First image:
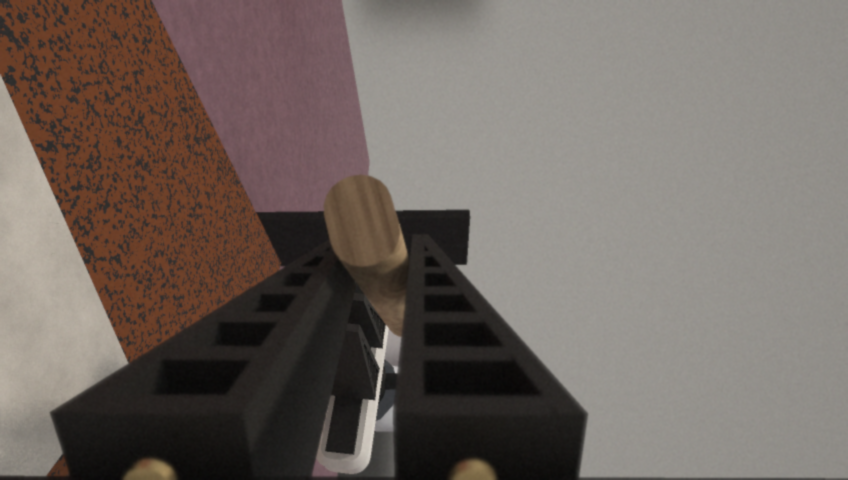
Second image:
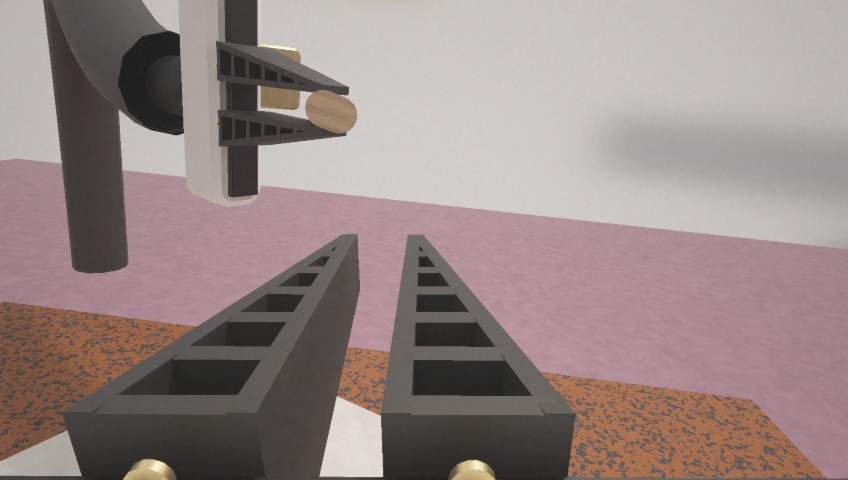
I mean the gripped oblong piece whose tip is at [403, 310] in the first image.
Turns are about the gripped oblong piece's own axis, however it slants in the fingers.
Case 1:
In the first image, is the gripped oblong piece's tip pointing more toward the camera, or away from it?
Away
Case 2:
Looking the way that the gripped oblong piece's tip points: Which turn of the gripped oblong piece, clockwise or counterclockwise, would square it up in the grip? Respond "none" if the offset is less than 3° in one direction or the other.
Clockwise
